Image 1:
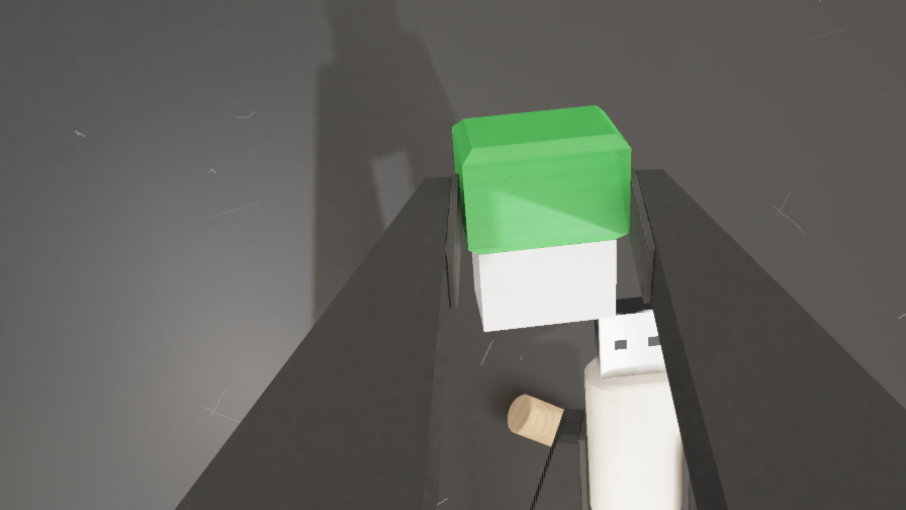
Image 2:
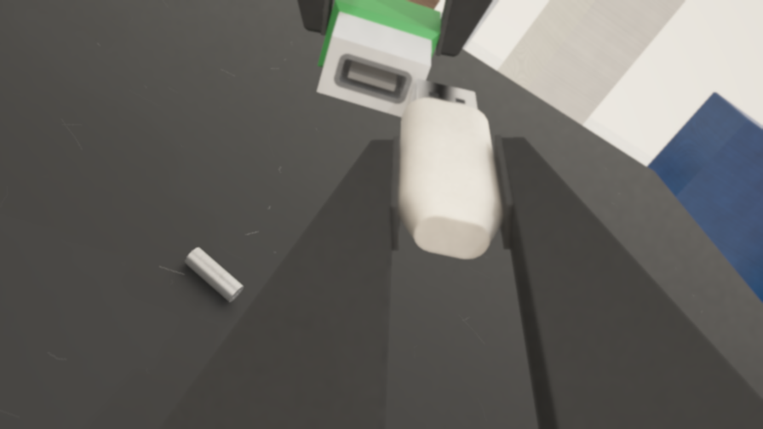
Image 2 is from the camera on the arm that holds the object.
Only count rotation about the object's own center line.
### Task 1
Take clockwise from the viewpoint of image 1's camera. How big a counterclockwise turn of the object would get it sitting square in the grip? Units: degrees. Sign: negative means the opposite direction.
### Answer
-16

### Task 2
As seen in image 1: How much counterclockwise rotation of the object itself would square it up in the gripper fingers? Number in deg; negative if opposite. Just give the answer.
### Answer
-16

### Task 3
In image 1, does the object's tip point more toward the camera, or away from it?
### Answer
Toward

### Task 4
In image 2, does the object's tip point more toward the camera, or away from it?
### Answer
Away

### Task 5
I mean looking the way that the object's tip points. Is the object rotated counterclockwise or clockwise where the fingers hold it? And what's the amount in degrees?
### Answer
Clockwise, 16 degrees
